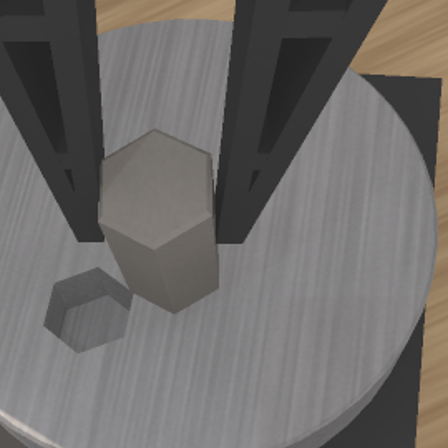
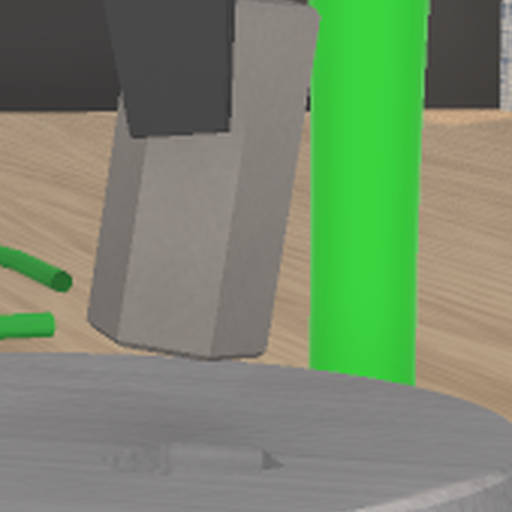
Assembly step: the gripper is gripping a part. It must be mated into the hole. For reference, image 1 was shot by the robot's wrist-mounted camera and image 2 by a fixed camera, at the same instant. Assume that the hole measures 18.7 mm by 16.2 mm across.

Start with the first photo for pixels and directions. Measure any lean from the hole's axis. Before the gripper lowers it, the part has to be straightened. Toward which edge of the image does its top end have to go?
Right

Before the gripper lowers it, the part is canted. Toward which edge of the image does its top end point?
Left

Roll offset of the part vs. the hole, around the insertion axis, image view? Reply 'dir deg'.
ccw 10

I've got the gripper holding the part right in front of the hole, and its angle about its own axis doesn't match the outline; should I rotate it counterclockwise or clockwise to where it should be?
Rotate it 10° clockwise.

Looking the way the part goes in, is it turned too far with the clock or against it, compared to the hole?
Against it

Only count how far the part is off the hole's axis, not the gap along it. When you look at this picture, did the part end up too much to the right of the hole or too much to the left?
right

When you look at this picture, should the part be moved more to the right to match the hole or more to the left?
left

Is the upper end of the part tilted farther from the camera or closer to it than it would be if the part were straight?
closer

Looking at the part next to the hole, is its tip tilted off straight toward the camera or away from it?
Its tip is tilted off away from the camera.
